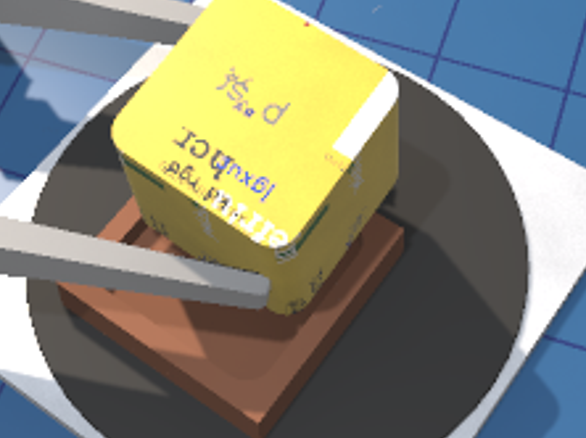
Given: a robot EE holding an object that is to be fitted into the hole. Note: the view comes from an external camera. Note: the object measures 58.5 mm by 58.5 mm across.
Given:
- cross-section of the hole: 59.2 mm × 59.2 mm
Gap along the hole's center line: 0.9 cm
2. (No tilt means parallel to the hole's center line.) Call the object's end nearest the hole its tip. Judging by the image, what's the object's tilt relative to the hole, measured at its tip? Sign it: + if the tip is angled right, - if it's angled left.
3°
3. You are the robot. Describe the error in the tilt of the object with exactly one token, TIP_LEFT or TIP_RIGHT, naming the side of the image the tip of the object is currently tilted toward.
TIP_RIGHT
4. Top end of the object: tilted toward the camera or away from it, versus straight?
Toward
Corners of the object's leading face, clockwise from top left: [247, 63], [408, 163], [292, 325], [129, 212]
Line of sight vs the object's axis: 23 deg
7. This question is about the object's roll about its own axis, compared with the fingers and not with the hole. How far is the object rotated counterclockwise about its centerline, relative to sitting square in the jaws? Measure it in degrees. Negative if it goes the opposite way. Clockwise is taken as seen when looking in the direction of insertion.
-24
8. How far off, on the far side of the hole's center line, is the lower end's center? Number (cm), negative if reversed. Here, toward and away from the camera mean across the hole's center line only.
1.6
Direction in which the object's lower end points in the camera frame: [0.09, 0.53, 0.84]
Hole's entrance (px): [231, 255]
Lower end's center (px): [269, 188]
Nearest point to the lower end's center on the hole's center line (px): [229, 240]
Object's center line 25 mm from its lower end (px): [262, 153]
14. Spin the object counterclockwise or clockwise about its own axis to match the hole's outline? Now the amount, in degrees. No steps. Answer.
0 deg
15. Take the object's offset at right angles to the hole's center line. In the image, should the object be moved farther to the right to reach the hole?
No
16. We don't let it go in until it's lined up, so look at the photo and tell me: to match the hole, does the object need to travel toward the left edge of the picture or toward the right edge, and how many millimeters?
Toward the left edge, 12 mm
